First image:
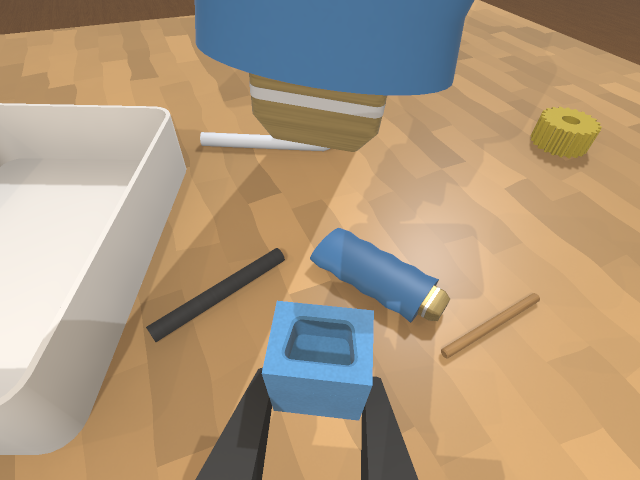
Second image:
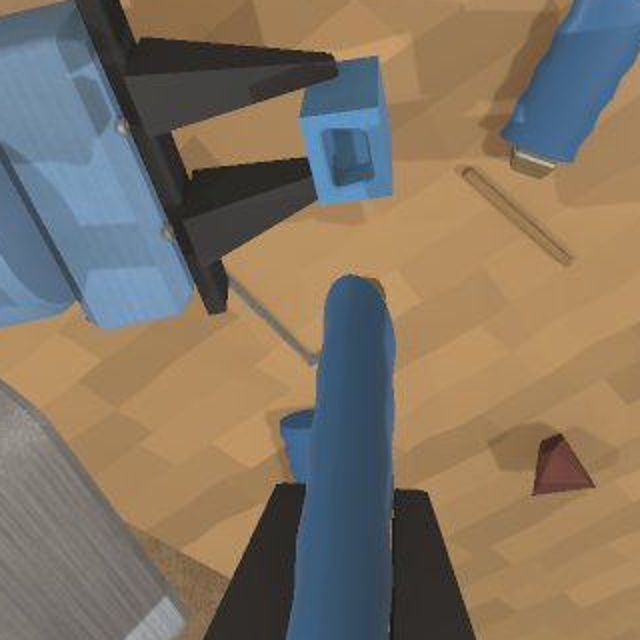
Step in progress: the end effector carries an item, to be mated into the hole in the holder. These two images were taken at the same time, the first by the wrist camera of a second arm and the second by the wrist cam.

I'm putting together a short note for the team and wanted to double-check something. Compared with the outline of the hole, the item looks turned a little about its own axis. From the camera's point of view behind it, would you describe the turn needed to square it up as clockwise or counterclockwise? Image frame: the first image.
Counterclockwise
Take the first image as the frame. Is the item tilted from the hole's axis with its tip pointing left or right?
left
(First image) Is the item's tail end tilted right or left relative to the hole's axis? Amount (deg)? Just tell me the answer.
right, 3 degrees
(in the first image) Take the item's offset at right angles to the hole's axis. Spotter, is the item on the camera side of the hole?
No
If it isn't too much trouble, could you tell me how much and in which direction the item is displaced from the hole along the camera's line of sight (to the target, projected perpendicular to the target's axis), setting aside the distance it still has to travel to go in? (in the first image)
6 mm away from the camera
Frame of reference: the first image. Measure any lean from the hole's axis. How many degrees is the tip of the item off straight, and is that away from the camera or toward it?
2°, away from the camera
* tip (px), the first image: (318, 129)
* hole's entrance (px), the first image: (321, 340)
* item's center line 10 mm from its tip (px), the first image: (323, 57)
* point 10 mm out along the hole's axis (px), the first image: (321, 321)
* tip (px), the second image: (362, 298)
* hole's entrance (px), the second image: (347, 158)
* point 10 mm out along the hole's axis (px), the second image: (345, 178)
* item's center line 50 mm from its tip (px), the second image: (346, 562)
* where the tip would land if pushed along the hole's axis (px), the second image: (368, 149)
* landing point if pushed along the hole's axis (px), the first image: (316, 319)
